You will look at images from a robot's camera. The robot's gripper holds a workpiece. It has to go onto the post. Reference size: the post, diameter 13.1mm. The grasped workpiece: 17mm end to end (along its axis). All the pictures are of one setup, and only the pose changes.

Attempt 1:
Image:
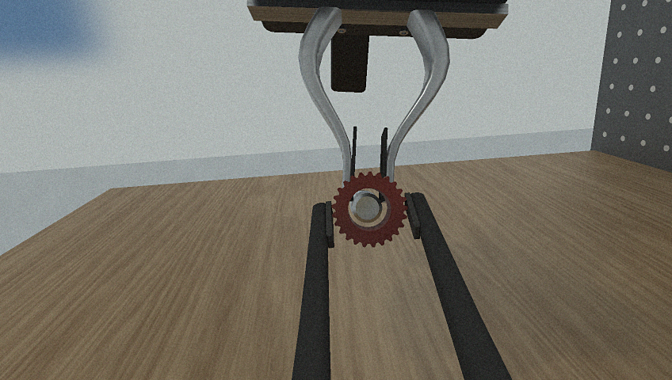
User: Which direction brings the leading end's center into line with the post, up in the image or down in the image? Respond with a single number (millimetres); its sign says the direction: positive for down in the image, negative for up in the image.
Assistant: 0.4
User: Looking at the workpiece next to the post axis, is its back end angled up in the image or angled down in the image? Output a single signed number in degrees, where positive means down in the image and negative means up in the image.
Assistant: 0
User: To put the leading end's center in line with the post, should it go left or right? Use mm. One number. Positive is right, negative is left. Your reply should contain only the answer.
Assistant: 0.1
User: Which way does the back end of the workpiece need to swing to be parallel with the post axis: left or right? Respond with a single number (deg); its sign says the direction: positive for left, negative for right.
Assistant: 0
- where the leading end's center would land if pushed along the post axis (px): x=367, y=207
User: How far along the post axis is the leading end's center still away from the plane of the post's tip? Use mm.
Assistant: Can't tell exactly when looking along the axis: probably 2 to 20 mm. A look from the side would settle it.

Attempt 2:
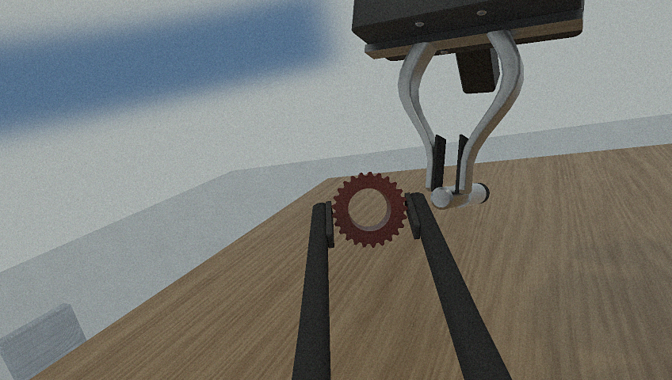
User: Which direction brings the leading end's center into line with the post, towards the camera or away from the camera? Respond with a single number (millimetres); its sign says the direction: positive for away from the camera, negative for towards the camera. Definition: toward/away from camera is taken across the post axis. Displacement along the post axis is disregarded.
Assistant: -8.1
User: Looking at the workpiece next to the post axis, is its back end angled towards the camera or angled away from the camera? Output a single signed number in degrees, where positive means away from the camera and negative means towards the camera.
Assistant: -31
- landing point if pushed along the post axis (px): x=426, y=199
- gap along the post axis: 70.2 mm

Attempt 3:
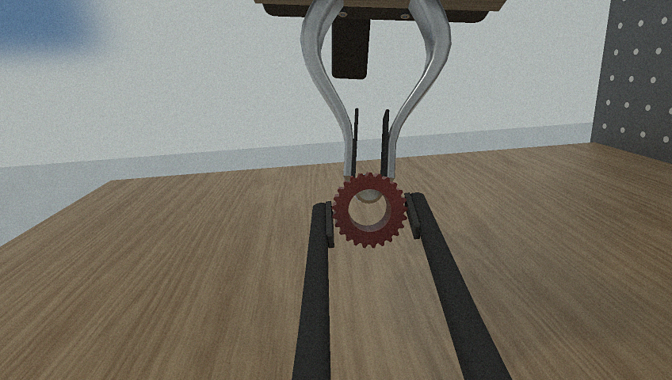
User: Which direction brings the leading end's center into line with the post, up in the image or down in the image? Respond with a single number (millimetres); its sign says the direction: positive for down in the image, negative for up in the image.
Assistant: -7.3
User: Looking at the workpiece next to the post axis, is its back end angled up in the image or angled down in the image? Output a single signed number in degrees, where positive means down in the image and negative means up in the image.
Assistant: 3
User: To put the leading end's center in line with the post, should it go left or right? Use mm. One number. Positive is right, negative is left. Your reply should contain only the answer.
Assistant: 1.1
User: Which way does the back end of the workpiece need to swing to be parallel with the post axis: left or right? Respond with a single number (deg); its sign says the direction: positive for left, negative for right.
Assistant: 1
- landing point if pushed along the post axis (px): x=366, y=205
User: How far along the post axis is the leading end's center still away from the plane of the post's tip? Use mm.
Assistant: Can't tell exactly when looking along the axis: probably 3 to 21 mm. A look from the side would settle it.

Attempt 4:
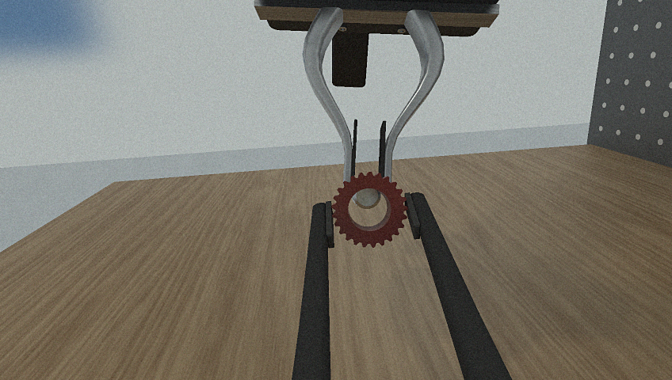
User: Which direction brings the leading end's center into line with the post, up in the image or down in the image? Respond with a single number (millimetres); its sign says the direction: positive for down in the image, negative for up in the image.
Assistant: -4.6
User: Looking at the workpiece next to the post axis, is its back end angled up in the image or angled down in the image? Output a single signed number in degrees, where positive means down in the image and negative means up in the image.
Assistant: 0
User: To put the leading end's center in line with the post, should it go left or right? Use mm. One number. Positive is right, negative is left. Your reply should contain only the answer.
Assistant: 0.6
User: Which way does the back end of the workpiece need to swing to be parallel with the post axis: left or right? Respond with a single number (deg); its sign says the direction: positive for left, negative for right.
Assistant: 0
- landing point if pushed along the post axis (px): x=365, y=205
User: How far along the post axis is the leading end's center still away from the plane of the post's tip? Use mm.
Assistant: Can't tell exactly when looking along the axis: probably 15 to 34 mm. A look from the side would settle it.

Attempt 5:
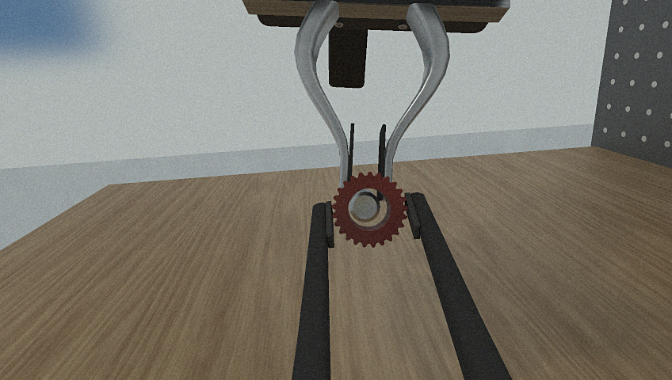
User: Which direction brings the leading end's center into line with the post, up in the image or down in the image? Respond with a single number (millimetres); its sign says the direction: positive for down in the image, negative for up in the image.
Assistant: -0.1
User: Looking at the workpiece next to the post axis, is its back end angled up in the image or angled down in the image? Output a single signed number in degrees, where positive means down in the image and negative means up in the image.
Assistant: 0
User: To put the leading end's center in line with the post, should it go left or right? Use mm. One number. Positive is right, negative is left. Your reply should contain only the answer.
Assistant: -1.1
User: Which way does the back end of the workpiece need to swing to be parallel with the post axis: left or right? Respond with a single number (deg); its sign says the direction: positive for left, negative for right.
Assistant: 0
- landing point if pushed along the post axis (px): x=367, y=207
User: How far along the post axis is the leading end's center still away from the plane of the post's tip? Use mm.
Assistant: Can't tell exactly when looking along the axis: probably 0 to 15 mm. A look from the side would settle it.

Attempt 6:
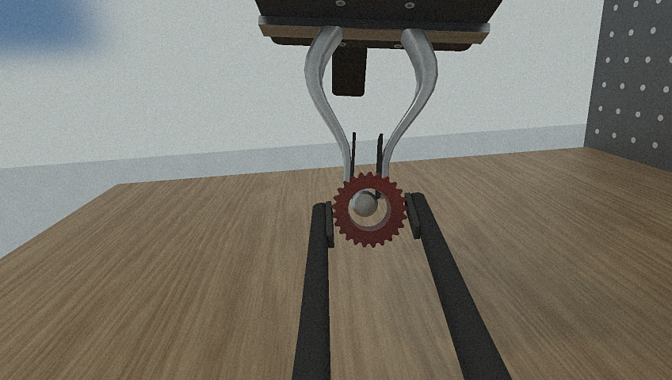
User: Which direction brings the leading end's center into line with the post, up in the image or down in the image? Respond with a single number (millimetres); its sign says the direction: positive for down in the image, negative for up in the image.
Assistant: 0.0
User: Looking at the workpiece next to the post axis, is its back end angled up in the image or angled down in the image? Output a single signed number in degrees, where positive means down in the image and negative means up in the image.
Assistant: 0
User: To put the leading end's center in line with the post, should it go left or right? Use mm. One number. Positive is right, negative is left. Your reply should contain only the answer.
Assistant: 0.0
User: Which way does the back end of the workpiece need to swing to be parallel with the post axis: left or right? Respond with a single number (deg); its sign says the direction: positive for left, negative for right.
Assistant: 0
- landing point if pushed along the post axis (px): x=364, y=204
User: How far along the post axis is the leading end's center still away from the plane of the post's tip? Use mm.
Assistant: Can't tell exactly when looking along the axis: probably 26 to 46 mm. A look from the side would settle it.

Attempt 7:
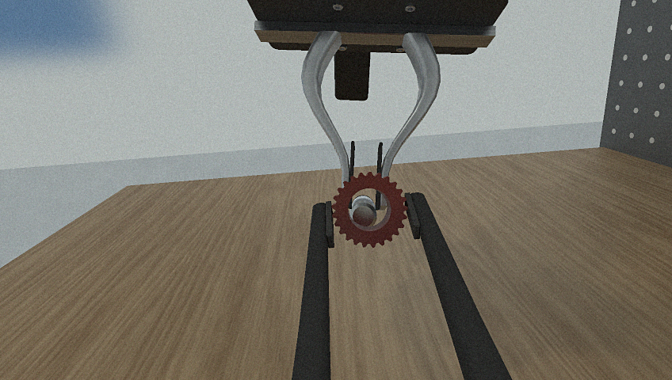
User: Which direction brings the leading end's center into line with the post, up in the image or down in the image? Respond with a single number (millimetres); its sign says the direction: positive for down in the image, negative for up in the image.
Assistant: 5.6
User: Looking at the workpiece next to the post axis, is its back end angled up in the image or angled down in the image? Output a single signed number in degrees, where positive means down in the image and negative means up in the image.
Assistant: 0
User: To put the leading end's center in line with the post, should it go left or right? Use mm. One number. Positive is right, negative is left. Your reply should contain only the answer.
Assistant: -1.7
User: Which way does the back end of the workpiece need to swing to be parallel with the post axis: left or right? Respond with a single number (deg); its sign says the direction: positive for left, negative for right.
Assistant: 2
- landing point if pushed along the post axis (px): x=366, y=204
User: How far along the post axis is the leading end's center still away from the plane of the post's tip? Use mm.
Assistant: Can't tell exactly when looking along the axis: probably 19 to 38 mm. A look from the side would settle it.

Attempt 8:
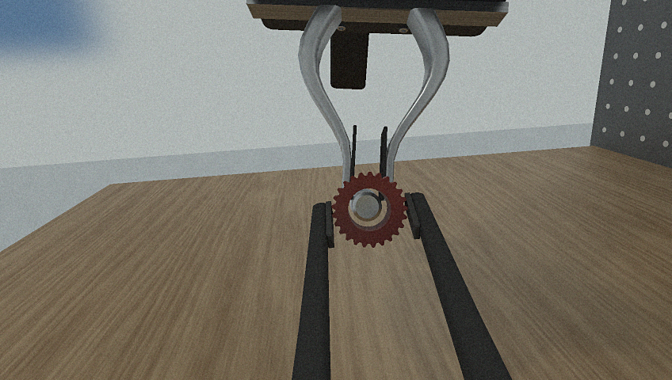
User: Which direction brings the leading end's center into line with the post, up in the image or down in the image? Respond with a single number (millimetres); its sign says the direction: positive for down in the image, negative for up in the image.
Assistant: 0.0
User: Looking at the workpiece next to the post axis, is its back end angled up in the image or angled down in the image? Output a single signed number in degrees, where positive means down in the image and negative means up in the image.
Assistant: 0
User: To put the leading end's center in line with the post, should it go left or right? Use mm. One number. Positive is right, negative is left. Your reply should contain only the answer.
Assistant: 0.0
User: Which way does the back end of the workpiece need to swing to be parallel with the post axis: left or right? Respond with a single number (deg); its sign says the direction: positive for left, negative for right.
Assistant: 0
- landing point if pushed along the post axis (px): x=367, y=206
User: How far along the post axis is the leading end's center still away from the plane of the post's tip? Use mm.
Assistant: Can't tell exactly when looking along the axis: probably 3 to 20 mm. A look from the side would settle it.
